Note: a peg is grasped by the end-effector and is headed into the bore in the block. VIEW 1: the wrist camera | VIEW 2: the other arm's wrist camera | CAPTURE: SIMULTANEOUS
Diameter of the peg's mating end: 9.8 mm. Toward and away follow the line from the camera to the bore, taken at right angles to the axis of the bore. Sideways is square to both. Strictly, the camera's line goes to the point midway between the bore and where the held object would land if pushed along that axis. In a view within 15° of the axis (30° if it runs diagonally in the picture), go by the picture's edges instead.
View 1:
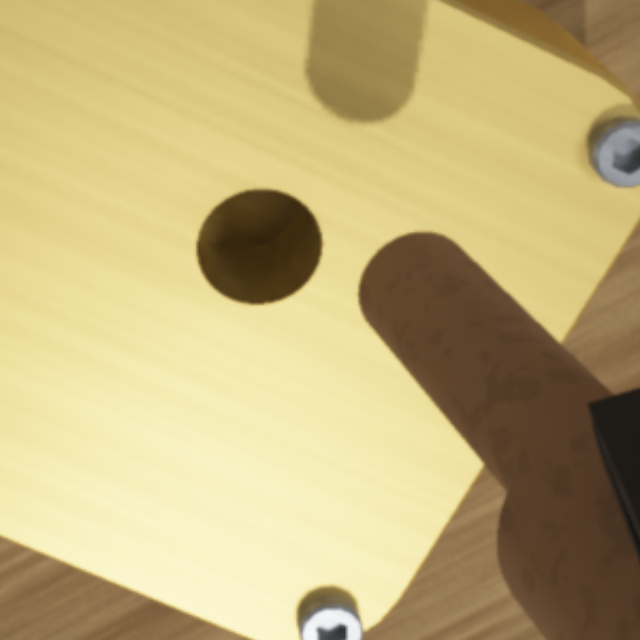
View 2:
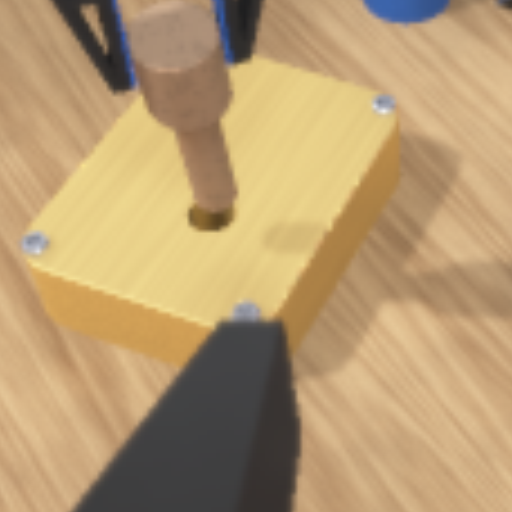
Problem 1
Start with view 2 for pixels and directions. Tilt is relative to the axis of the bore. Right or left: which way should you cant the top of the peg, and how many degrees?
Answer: Right, 2 degrees
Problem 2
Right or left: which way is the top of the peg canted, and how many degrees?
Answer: Left, 2 degrees
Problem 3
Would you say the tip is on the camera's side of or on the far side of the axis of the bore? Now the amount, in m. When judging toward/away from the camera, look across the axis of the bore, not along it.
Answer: 0.0106 m to the camera's side
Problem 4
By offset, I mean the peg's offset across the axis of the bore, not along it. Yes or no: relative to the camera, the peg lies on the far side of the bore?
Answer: No
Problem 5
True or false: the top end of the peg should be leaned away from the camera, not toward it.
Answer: True
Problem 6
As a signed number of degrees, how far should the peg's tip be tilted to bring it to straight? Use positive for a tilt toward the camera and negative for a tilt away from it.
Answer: +10°
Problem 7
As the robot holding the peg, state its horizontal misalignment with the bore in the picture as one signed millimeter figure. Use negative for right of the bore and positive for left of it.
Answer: -1.9 mm
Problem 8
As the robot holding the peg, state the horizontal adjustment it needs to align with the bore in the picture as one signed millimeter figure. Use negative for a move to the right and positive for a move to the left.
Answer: +1.9 mm
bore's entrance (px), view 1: (259, 247)
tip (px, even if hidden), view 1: (408, 279)
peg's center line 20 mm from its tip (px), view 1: (517, 397)
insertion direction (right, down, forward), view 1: [0.00, -0.31, 0.95]
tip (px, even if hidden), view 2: (216, 197)
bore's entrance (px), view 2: (211, 214)
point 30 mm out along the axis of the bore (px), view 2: (191, 118)
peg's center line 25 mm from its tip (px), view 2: (197, 128)
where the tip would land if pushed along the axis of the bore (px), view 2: (226, 244)
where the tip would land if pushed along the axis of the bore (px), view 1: (371, 207)
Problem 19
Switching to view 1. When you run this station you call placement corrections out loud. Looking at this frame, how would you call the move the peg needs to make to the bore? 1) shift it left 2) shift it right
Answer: 1
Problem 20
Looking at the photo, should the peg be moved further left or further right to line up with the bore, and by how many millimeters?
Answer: Further left, 10.7 mm
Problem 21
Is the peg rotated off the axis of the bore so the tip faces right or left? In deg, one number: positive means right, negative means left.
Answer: -9
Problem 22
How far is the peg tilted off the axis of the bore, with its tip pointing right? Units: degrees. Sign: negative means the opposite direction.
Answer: -9
